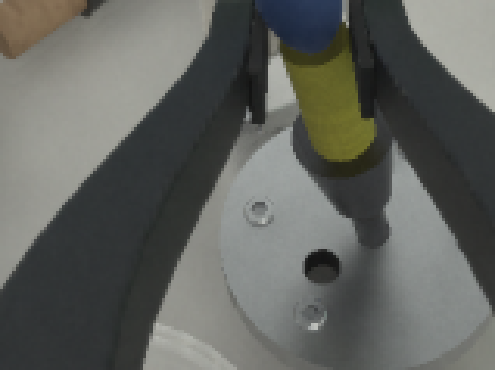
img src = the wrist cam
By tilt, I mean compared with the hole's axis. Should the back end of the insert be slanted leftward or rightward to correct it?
It should be slanted rightward.
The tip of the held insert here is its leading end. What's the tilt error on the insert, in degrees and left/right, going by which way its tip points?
10° right
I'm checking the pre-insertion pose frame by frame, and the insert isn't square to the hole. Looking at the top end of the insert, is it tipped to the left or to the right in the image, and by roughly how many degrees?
To the left, about 10°
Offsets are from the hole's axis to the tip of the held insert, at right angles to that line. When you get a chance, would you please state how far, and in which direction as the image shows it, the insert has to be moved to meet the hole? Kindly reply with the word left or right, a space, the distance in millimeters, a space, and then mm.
left 10.3 mm
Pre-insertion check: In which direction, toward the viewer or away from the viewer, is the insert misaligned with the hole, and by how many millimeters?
Away from the viewer, 6.8 mm
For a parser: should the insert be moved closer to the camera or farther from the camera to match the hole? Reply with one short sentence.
It should be moved closer to the camera.
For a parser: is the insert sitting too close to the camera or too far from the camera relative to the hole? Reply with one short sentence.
It is too far from the camera.
